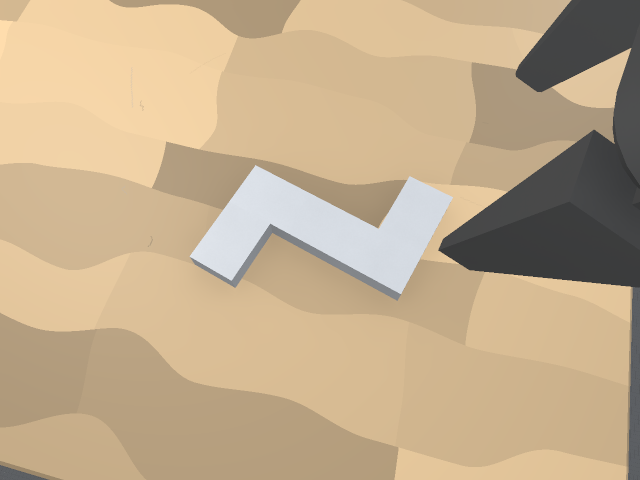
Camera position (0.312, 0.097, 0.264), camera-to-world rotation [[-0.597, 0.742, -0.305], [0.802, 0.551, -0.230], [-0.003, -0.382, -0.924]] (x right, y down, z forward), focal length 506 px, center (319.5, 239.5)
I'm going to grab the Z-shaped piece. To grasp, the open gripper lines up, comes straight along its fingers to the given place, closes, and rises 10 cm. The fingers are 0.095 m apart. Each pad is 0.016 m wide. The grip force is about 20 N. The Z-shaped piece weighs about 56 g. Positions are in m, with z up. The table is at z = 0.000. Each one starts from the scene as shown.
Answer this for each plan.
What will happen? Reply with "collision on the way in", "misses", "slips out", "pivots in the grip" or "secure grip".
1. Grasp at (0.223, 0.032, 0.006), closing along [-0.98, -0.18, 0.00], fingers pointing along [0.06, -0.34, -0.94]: secure grip
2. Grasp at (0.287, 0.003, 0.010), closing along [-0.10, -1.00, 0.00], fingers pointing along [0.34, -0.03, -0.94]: slips out
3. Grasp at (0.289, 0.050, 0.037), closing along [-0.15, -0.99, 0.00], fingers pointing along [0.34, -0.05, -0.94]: misses
